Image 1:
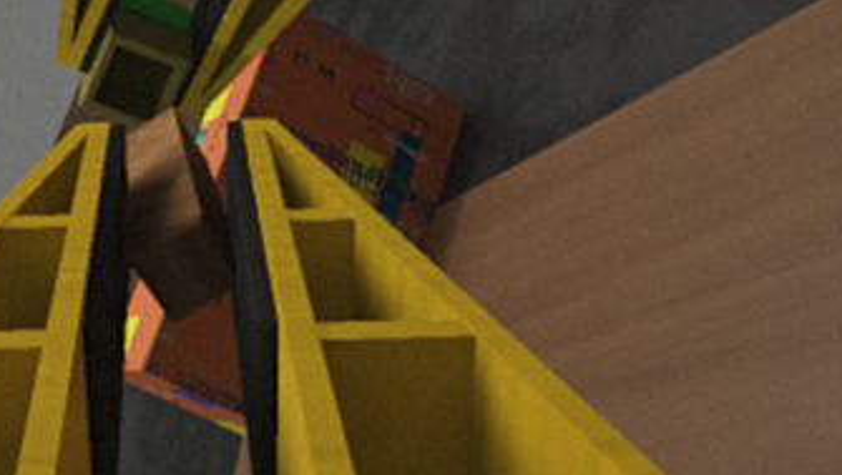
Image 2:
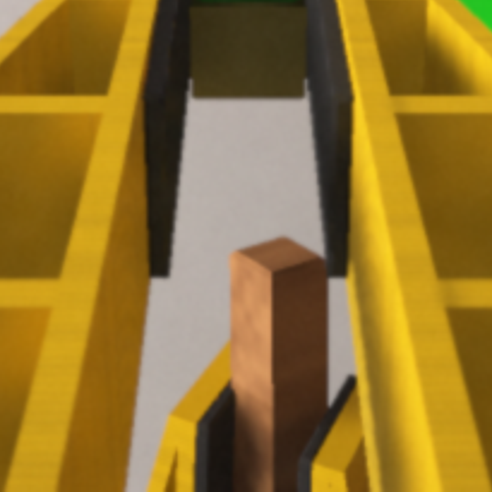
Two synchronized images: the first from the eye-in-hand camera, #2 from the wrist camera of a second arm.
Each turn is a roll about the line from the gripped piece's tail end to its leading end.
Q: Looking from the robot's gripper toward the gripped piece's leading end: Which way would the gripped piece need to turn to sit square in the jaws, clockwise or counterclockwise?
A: clockwise

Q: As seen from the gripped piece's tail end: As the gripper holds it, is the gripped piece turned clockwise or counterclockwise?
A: counterclockwise

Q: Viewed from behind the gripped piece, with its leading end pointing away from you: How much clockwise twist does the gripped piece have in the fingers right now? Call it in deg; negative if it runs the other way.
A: -31
